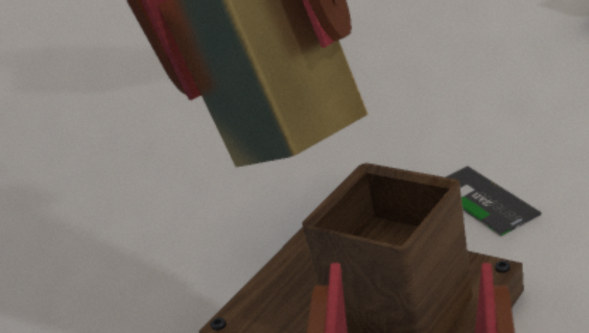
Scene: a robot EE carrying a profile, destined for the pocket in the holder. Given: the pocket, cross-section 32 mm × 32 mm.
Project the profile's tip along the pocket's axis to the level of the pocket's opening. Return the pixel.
[324, 231]

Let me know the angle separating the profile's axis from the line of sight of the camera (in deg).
82.1

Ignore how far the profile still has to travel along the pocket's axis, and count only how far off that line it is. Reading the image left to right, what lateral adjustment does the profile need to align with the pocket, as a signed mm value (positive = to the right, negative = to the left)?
+19.2 mm

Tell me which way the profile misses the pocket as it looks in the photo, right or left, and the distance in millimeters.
Left, 19.2 millimeters

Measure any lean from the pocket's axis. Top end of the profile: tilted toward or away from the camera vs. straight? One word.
away

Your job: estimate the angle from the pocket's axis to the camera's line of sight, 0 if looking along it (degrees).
56.8

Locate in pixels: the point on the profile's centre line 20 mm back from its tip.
[270, 71]

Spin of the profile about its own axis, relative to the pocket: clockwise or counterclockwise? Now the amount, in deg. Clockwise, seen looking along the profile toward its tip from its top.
9.4° clockwise

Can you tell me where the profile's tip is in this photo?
[301, 140]

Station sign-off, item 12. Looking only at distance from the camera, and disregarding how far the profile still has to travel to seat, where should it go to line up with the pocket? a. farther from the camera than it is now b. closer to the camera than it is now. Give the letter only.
a

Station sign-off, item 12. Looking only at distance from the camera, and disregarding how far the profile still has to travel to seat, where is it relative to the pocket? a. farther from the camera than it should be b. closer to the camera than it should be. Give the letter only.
b

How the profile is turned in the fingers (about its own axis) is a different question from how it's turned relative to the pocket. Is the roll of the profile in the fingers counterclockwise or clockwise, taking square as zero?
Clockwise

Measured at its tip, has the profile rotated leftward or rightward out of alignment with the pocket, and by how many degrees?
Rightward, 10.1°

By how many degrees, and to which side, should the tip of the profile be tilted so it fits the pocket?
10.1° to the left

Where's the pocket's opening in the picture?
[381, 202]

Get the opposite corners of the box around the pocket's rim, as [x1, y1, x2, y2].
[312, 168, 449, 242]
